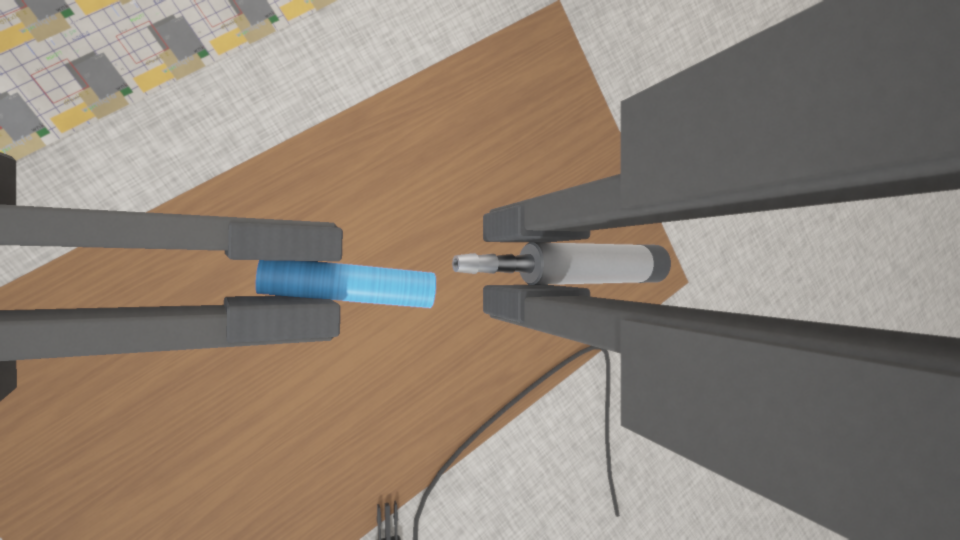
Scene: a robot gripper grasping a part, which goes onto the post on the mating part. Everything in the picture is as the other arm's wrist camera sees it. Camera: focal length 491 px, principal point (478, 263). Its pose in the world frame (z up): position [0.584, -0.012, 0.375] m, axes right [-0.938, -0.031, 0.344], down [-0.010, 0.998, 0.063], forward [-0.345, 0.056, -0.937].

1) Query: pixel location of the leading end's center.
(432, 290)
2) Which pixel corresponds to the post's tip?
(455, 263)
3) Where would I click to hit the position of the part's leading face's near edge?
(435, 290)
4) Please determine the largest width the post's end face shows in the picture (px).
16
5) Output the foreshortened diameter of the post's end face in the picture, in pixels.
7
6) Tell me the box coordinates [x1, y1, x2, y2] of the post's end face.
[452, 255, 459, 271]
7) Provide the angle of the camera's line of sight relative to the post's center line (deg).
63.4
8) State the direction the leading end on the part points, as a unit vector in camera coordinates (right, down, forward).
[0.96, 0.10, 0.26]
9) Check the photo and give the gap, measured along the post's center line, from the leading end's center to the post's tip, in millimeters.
3.7
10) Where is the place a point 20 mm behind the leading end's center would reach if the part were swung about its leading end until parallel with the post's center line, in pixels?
(362, 292)
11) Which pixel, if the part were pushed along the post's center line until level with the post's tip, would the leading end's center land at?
(444, 290)
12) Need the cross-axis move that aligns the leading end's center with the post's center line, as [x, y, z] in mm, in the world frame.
[-1.1, -8.0, 6.8]
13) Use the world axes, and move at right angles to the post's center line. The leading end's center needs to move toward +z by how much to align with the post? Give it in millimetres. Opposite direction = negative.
6.8
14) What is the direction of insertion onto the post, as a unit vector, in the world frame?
[-0.99, 0.00, -0.16]
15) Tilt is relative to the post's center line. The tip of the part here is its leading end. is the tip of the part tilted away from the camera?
no
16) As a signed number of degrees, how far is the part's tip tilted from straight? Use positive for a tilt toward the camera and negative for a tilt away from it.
+13.6°
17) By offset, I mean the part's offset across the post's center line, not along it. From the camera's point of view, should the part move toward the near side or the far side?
Toward the near side.
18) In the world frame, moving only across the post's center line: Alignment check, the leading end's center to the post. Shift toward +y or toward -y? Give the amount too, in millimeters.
8.0 mm -y
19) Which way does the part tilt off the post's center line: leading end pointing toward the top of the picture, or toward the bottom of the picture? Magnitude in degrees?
6.4° down
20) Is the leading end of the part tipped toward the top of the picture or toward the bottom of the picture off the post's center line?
down
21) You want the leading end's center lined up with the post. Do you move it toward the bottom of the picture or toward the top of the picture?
up
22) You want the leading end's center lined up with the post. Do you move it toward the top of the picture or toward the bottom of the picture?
up
